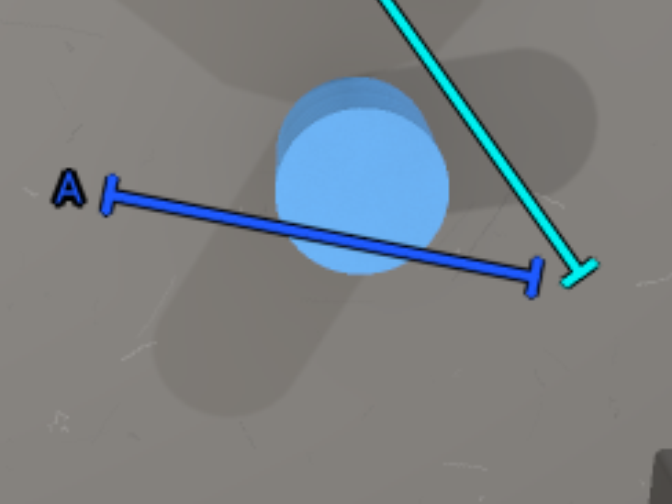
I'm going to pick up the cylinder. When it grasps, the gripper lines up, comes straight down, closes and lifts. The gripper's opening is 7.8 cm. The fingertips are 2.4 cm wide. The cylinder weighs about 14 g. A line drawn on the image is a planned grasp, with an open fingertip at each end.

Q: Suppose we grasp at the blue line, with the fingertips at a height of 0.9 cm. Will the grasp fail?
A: No
